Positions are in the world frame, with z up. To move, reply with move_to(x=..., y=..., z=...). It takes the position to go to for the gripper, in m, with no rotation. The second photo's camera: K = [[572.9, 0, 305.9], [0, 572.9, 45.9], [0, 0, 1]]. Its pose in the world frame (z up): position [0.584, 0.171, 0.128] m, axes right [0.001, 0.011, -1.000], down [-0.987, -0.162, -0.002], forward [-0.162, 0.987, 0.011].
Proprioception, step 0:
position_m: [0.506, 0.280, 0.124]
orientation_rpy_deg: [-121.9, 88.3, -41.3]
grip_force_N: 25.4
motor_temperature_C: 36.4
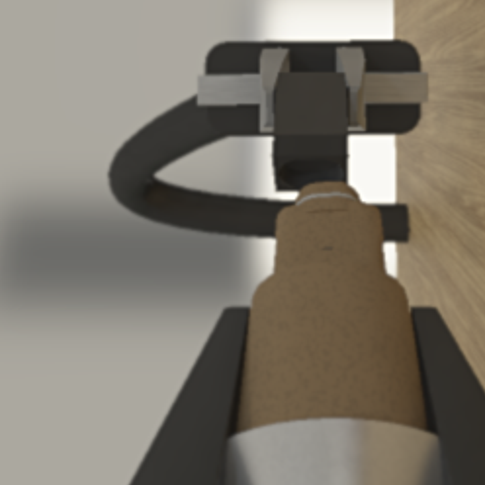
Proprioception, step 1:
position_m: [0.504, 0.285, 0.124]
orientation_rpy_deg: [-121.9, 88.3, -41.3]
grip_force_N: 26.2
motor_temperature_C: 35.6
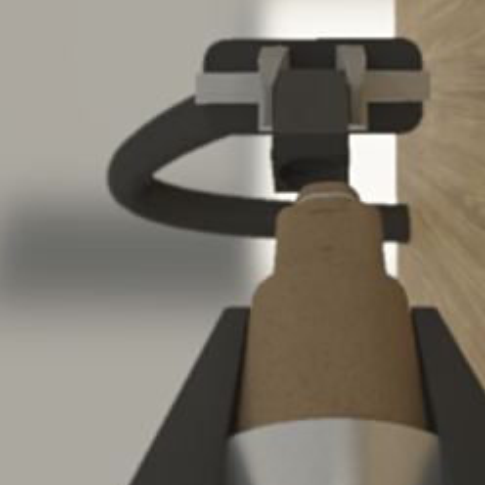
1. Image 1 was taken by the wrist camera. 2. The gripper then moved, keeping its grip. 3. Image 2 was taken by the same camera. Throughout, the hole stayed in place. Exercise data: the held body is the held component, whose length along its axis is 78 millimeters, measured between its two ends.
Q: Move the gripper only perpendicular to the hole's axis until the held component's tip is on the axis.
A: move_to(x=0.504, y=0.285, z=0.129)
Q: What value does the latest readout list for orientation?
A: [-121.9, 88.3, -41.3]
